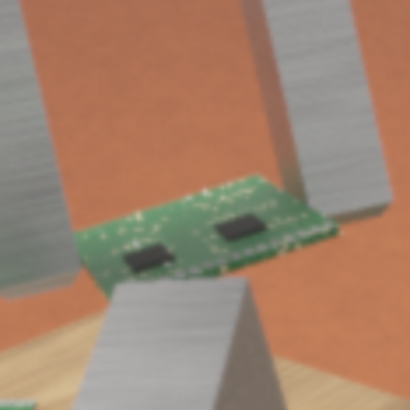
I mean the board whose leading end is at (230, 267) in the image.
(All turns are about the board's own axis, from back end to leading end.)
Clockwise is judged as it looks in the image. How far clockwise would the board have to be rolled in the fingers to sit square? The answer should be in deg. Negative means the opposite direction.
5
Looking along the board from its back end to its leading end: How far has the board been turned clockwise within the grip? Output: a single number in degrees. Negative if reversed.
5
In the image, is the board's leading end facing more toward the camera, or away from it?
toward
